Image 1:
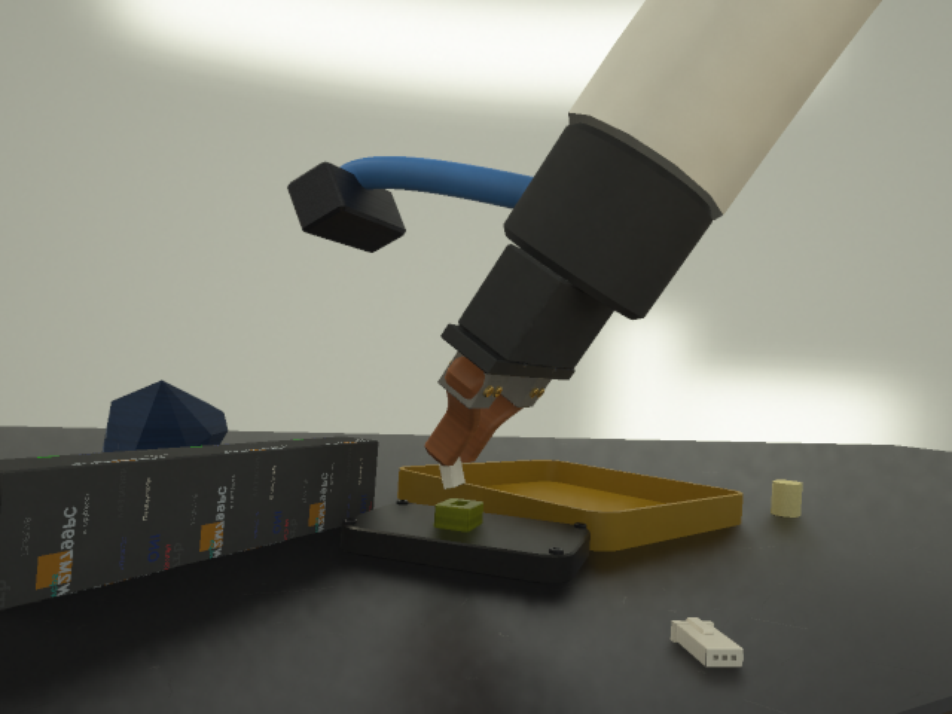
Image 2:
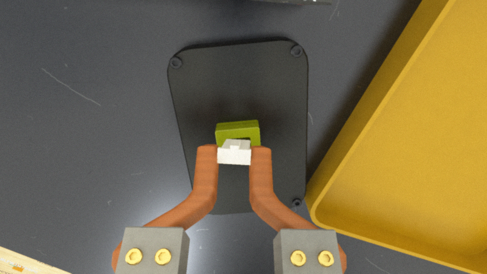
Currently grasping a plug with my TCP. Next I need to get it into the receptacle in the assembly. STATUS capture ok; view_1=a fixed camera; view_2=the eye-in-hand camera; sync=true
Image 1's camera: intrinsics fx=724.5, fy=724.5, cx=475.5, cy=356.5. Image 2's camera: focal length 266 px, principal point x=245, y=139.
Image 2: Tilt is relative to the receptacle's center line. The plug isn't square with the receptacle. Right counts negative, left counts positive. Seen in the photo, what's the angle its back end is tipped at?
4°
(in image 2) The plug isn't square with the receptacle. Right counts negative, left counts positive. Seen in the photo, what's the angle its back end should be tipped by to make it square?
-4°
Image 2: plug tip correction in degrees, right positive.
-4
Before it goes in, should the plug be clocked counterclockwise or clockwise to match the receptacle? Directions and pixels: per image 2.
counterclockwise
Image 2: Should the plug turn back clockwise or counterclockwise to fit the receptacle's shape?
counterclockwise
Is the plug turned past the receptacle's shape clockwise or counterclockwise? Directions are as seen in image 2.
clockwise
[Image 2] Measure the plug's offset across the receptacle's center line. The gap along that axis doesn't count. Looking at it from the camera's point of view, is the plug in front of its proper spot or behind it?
front
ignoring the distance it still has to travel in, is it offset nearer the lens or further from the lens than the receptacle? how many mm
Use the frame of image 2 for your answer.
nearer the lens, 2.8 mm
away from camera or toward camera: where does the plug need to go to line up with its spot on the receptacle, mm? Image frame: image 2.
away from camera, 2.8 mm
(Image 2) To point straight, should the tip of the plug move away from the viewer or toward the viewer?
toward
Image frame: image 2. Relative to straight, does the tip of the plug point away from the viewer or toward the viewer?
away
